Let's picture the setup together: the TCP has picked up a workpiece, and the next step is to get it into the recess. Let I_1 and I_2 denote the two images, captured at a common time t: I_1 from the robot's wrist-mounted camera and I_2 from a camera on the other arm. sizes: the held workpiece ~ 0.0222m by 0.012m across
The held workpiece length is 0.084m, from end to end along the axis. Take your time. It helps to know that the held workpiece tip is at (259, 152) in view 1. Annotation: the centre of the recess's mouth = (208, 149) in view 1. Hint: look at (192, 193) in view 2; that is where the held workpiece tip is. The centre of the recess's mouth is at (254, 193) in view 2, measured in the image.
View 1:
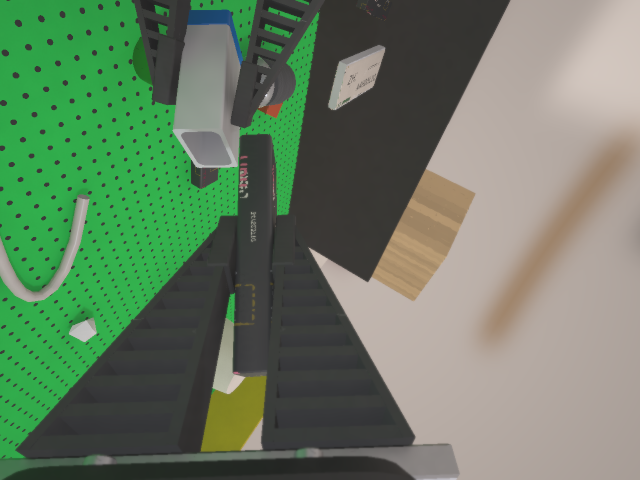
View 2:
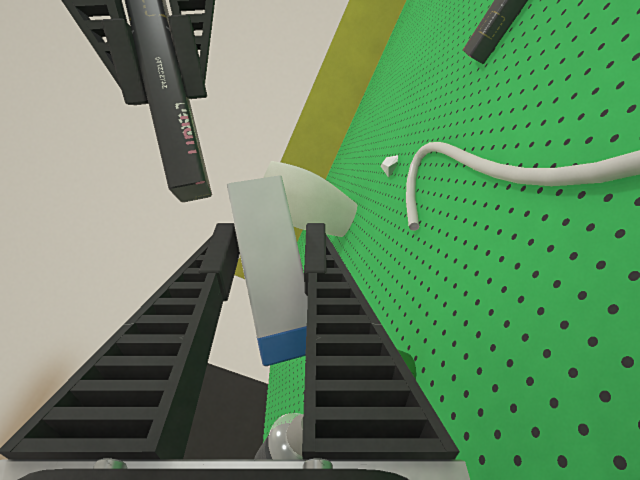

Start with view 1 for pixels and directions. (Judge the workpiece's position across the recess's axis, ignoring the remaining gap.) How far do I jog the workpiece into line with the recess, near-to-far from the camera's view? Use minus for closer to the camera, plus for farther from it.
+7.6 mm
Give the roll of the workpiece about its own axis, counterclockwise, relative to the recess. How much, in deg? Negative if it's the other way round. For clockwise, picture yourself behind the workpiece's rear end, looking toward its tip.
-1
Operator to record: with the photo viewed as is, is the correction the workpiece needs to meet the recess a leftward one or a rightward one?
Leftward
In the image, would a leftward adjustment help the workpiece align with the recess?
Yes
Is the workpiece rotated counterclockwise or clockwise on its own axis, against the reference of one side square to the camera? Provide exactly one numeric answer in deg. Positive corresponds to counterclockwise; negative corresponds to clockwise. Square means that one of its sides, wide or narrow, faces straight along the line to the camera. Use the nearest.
8
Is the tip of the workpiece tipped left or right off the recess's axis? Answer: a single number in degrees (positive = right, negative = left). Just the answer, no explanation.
-1
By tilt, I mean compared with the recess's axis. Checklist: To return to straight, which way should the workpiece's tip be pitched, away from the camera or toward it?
The tip should be pitched 6° toward the camera.
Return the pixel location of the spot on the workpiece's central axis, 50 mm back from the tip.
(258, 270)
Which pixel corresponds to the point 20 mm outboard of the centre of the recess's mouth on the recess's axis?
(204, 194)
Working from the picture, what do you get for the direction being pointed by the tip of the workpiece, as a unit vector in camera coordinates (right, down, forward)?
[-0.06, -0.92, 0.40]
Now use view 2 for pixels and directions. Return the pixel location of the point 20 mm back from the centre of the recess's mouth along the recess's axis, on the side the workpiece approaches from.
(243, 144)
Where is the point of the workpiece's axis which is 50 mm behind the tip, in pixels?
(160, 60)
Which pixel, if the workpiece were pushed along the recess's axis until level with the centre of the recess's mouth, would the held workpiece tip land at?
(193, 201)
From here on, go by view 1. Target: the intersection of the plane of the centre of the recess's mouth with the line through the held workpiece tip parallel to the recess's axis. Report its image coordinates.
(259, 145)
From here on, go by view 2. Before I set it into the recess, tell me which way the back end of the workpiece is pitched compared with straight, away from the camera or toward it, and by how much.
Toward the camera by 6°
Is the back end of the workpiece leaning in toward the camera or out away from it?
toward
